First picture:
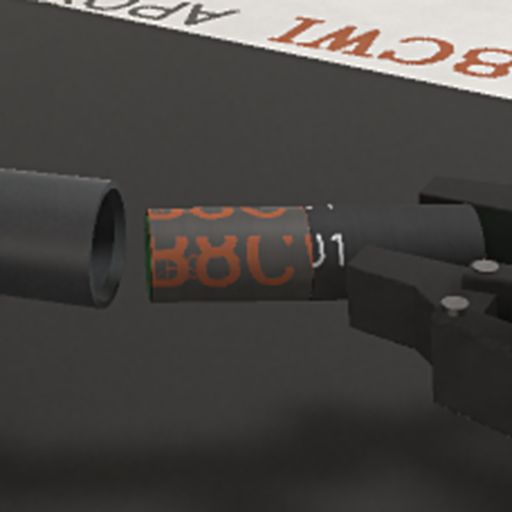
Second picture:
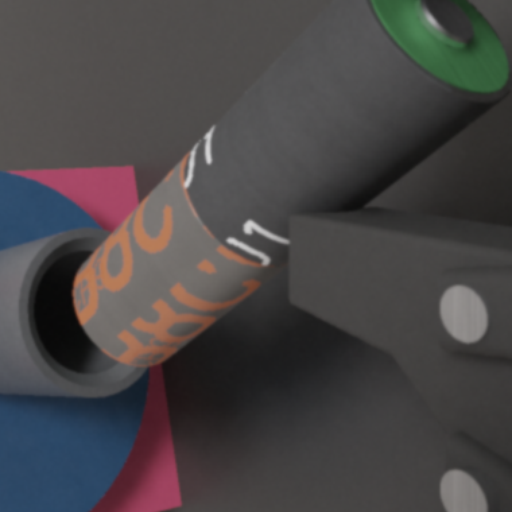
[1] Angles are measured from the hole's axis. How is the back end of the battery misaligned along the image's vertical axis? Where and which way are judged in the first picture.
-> Tilted up

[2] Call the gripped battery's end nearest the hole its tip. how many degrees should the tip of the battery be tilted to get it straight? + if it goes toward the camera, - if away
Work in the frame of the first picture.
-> -19°

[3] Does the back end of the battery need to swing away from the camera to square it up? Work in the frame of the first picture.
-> No

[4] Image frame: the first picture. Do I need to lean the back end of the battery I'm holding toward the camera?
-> Yes.

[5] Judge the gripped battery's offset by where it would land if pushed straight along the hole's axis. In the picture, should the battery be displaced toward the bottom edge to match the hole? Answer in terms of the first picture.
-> No

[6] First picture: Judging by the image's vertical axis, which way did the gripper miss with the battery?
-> Down

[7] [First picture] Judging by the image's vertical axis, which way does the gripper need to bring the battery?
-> Up
